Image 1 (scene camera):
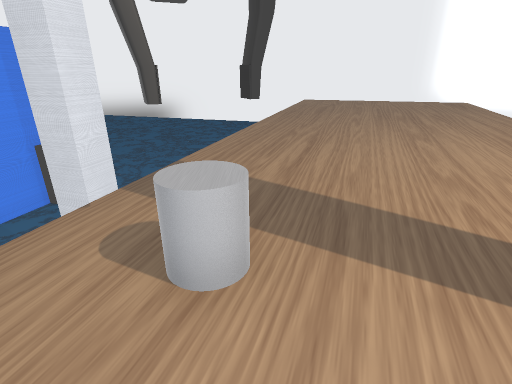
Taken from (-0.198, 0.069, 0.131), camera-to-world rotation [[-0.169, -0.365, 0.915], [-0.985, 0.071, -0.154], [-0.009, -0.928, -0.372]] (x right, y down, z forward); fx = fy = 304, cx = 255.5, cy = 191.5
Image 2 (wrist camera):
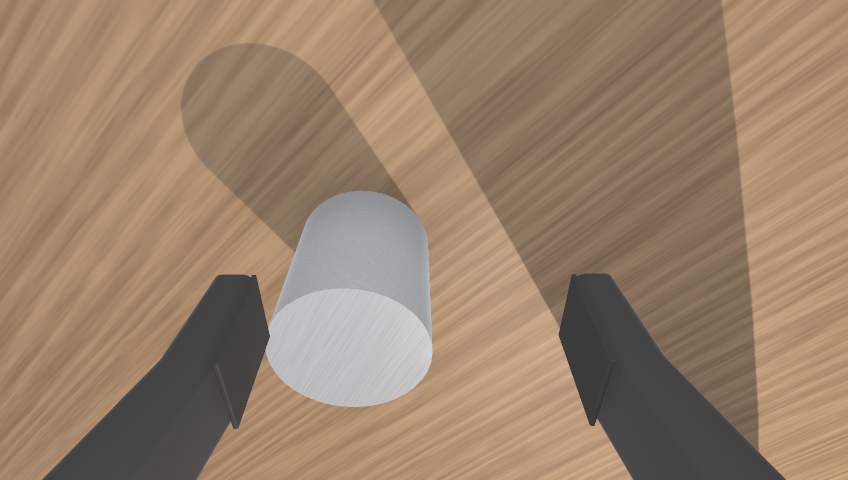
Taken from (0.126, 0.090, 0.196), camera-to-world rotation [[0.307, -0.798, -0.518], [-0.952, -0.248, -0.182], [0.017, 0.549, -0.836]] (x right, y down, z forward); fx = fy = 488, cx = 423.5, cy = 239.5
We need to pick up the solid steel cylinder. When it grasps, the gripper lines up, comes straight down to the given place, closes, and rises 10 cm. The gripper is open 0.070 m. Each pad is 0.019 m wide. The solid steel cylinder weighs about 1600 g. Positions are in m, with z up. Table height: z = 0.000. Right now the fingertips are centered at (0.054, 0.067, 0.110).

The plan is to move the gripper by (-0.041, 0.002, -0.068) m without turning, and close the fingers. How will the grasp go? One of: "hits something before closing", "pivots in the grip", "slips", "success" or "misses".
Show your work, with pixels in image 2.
Open fingertips: (287, 266) and (466, 266)
Their height above the table: 0.041 m
Way in: a finger hits the solid steel cylinder at (274, 333).
Answer: hits something before closing

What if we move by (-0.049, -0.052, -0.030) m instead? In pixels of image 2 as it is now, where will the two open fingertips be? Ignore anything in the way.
(416, 385) and (612, 383)

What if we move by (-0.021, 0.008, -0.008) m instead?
(230, 338) and (495, 336)

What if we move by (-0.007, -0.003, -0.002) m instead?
(272, 326) and (558, 324)

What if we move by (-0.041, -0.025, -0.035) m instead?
(346, 341) and (548, 340)

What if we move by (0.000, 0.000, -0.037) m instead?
(295, 224) and (532, 224)

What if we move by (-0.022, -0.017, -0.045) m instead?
(339, 277) and (545, 276)

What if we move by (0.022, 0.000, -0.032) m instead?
(305, 166) and (569, 166)

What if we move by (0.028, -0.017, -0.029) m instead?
(374, 166) and (644, 167)
